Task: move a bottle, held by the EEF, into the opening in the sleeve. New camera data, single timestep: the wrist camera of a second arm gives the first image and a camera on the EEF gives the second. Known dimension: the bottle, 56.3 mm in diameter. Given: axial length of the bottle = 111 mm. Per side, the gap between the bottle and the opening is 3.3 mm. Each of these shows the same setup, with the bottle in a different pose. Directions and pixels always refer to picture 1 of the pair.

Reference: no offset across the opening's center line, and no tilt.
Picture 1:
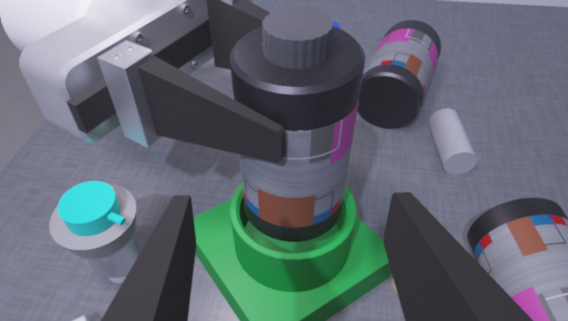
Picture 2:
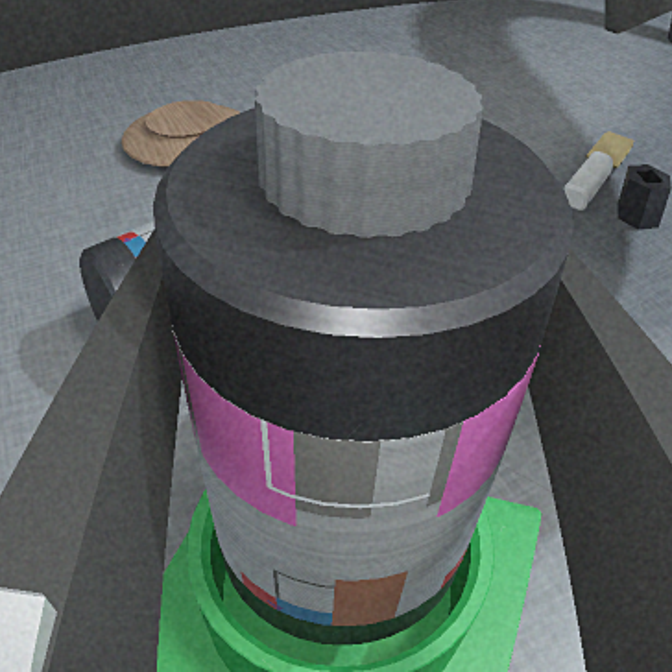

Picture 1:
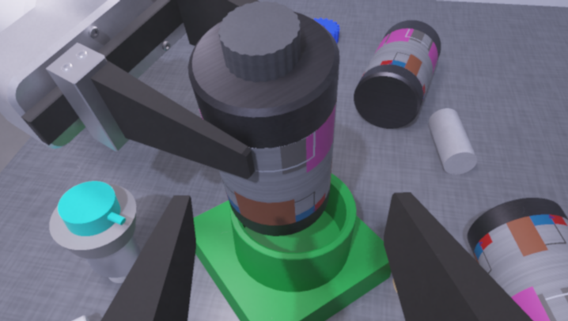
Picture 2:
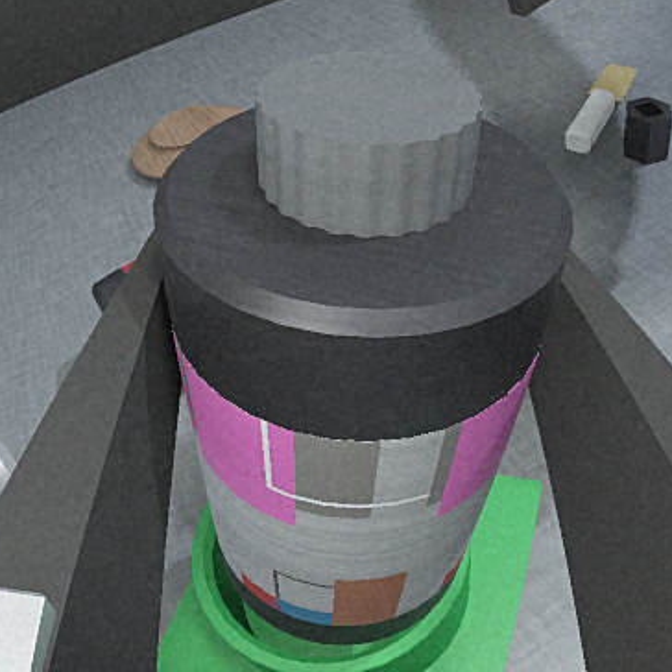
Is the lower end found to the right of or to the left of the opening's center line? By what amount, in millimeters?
8 mm left
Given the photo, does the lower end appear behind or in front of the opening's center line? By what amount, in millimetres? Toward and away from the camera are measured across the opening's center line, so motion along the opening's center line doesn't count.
2 mm in front
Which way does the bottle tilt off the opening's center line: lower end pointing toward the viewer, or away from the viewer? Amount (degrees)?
11 degrees away
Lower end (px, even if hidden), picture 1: [278, 192]
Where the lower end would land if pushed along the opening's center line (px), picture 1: [278, 208]
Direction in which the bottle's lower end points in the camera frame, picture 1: [0.10, 0.52, 0.85]

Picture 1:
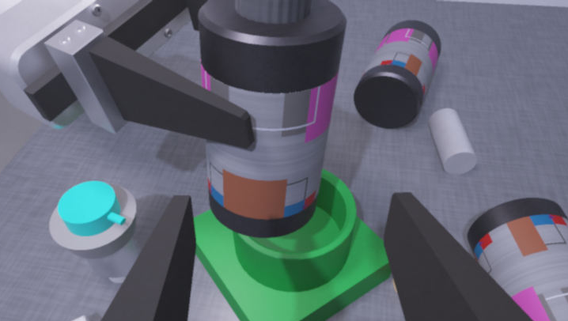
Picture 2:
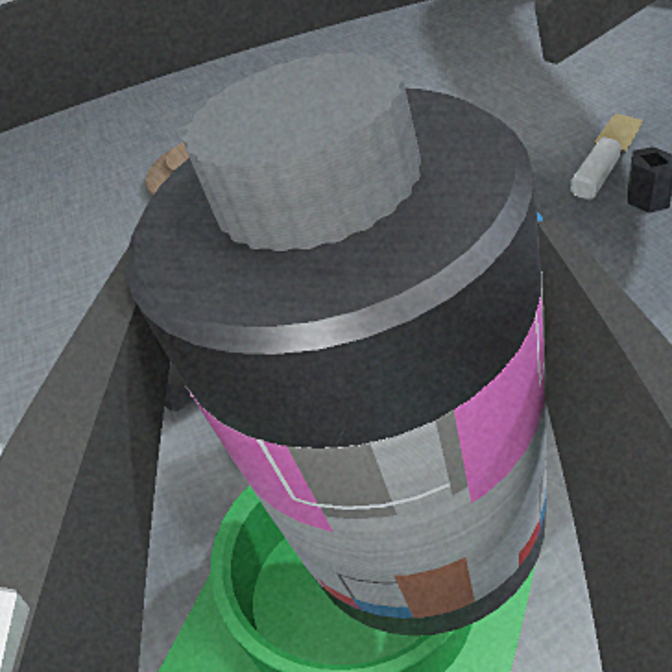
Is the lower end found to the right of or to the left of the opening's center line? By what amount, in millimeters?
17 mm left
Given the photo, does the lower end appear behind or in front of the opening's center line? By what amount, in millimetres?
14 mm in front
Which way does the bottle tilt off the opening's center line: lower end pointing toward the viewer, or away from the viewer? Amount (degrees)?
6 degrees toward
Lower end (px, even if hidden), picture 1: [262, 200]
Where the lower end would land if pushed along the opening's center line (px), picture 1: [263, 225]
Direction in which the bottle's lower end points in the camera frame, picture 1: [-0.04, 0.75, 0.66]

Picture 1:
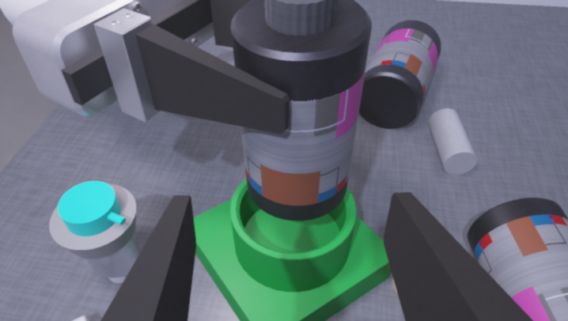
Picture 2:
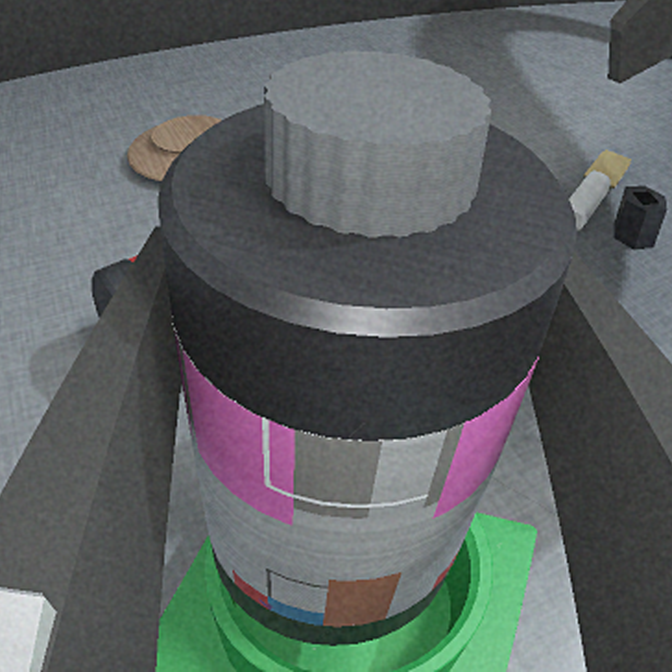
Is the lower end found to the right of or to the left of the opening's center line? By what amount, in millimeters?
2 mm right
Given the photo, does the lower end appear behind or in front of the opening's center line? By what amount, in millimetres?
5 mm behind
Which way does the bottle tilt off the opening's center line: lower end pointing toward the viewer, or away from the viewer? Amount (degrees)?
1 degree away
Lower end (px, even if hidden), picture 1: [296, 183]
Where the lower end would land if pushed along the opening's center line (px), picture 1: [296, 200]
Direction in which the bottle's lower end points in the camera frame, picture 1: [0.05, 0.66, 0.75]

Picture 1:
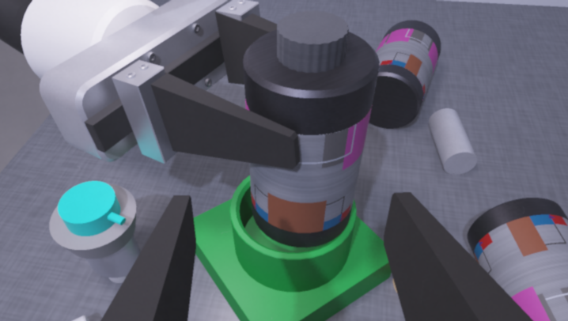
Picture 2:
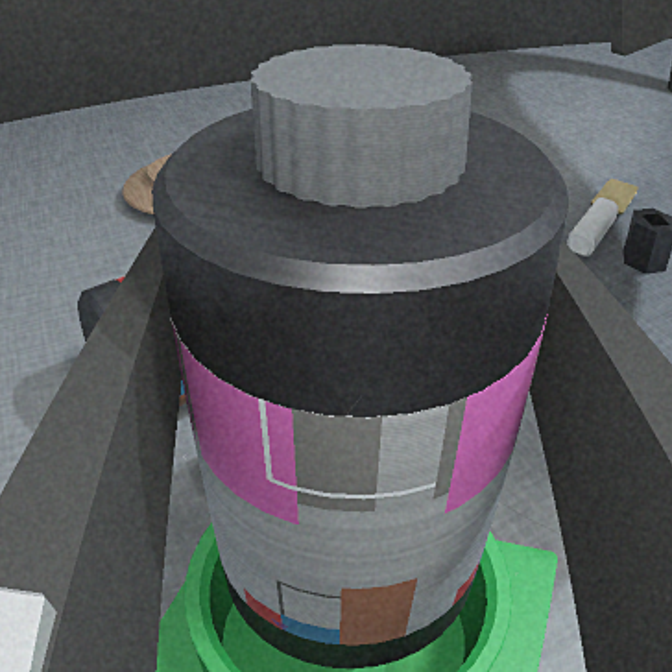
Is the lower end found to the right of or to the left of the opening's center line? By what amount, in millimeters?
5 mm right
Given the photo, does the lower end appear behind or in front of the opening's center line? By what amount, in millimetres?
3 mm in front
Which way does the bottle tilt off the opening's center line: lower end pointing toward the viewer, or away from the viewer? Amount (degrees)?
1 degree toward
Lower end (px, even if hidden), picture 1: [300, 209]
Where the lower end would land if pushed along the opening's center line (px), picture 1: [300, 210]
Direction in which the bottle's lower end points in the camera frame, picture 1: [0.03, 0.68, 0.73]
